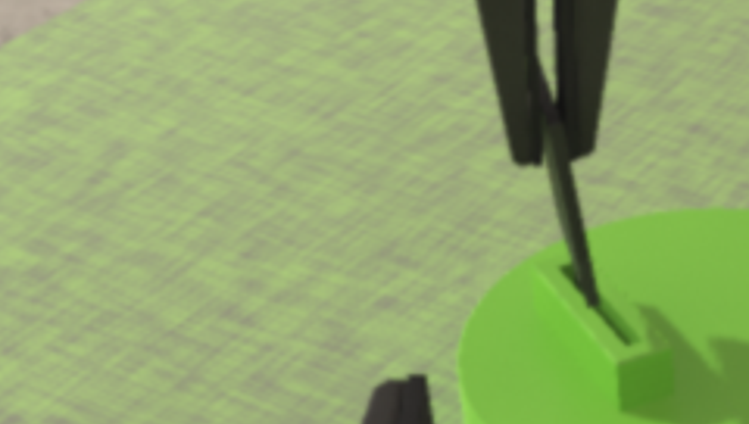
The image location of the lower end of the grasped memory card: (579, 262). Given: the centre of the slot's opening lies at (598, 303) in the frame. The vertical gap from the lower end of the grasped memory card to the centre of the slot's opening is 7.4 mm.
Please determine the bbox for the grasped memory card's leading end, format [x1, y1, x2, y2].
[558, 217, 601, 309]

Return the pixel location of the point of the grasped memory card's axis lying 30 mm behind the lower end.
(542, 93)

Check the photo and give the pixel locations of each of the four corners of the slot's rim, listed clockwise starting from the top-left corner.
(556, 267), (573, 262), (643, 341), (626, 346)

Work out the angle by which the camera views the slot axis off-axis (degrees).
56°

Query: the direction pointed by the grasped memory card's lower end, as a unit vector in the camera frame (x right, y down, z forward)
[0.13, 0.76, 0.64]

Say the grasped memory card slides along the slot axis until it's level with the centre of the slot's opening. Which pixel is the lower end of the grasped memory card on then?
(582, 302)

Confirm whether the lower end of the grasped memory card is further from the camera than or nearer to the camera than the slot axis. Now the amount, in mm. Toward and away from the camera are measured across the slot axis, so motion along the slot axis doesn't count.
Further, 0.5 mm

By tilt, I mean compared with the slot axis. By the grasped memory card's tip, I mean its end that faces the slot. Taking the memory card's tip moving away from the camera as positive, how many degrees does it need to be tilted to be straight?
-3°

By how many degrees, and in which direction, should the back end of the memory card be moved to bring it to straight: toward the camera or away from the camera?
3°, away from the camera

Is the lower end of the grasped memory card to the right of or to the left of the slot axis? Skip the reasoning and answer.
Left

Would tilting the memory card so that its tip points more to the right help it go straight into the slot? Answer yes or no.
no

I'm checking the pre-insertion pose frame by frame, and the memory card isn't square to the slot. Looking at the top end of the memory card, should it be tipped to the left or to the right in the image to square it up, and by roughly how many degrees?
To the right, about 6°

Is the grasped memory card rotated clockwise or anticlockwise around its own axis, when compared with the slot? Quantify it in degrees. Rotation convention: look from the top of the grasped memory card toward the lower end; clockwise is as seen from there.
Clockwise, 15°

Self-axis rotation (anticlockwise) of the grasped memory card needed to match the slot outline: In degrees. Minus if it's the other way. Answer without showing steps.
15

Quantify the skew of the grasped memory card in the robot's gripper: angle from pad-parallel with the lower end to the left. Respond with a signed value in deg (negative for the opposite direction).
-6

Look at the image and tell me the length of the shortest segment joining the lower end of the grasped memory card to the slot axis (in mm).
2.5 mm
